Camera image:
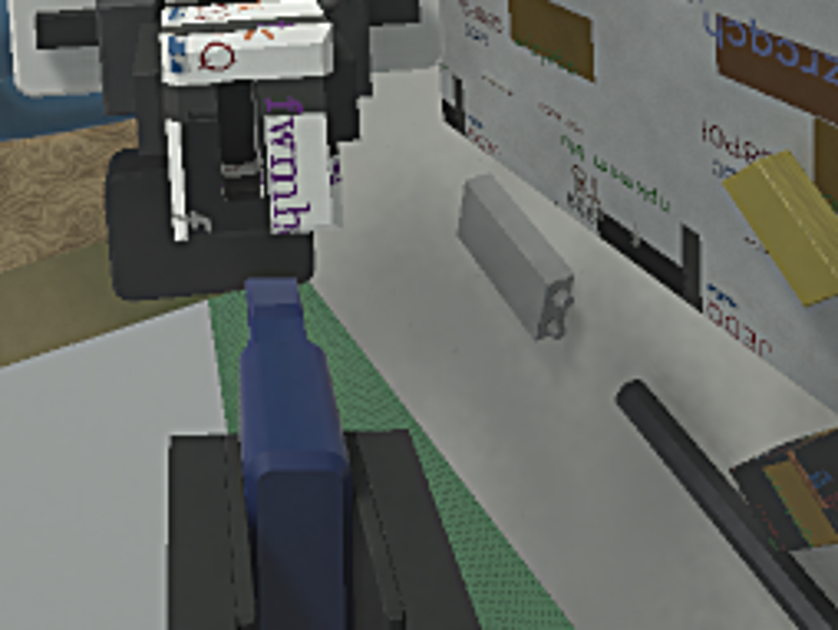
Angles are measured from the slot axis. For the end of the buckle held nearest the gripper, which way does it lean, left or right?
left
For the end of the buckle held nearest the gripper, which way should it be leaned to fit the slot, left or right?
right
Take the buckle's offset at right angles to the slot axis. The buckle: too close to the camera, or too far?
Too far
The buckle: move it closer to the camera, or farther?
Closer
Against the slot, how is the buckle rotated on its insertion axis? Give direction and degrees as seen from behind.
Clockwise 2.8°
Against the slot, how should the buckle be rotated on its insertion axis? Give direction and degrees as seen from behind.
Anticlockwise 2.8°
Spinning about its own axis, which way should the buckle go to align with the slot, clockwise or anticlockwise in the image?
It should go anticlockwise.
